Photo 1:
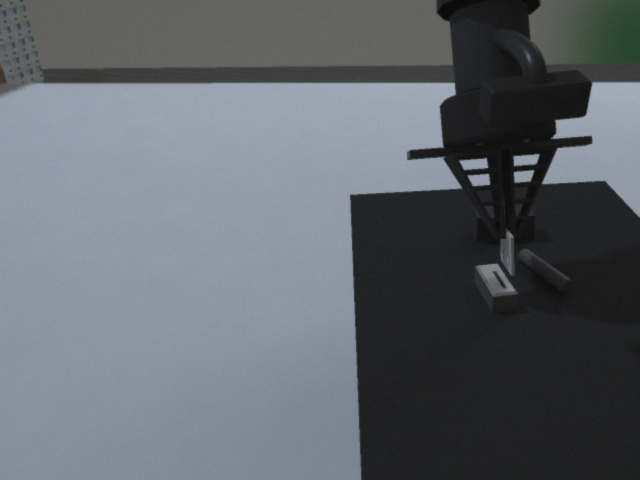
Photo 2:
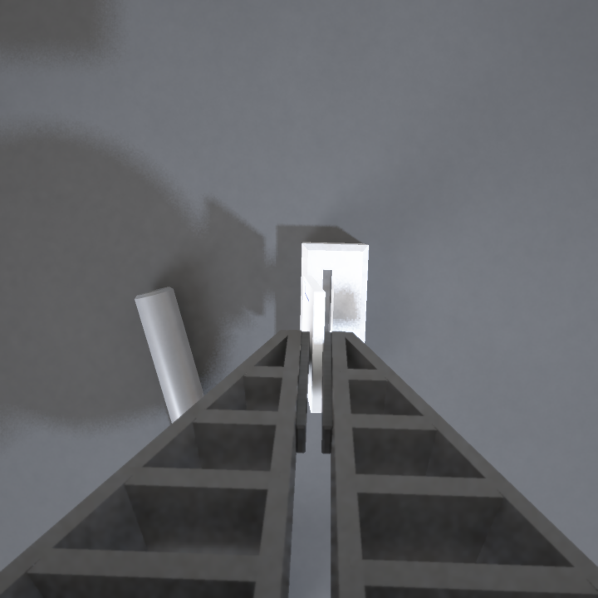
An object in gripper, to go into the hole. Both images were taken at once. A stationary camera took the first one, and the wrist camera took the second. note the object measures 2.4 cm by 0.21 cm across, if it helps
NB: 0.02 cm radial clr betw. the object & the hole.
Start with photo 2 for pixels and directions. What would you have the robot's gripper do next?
Swing the object's rear end 4.5° left, pivoting on its leading end. Move the object 5 mm right. Then slide it straight in.

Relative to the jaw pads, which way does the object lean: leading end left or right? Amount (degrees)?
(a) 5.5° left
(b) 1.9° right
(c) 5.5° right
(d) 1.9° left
a
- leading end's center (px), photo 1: (507, 268)
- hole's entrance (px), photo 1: (499, 279)
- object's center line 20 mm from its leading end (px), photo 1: (507, 244)
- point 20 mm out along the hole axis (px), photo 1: (501, 256)
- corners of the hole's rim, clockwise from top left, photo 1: (493, 271), (496, 271), (506, 287), (503, 288)
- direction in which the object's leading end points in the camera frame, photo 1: [0.15, 0.88, 0.46]
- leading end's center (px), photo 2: (306, 321)
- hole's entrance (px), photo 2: (326, 313)
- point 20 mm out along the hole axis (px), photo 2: (329, 328)
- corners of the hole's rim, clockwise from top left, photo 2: (323, 269), (332, 270), (329, 356), (320, 356)
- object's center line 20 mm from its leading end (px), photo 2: (312, 339)
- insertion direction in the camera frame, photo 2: [0.00, -0.14, 0.99]
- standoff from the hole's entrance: 9 mm
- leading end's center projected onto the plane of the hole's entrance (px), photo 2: (306, 315)
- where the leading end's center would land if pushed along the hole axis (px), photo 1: (506, 278)

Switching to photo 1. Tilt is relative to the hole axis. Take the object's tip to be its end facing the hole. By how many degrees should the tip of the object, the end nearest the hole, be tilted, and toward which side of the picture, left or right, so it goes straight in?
4.3° to the left

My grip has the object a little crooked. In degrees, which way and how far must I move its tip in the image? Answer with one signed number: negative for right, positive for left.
4.3°
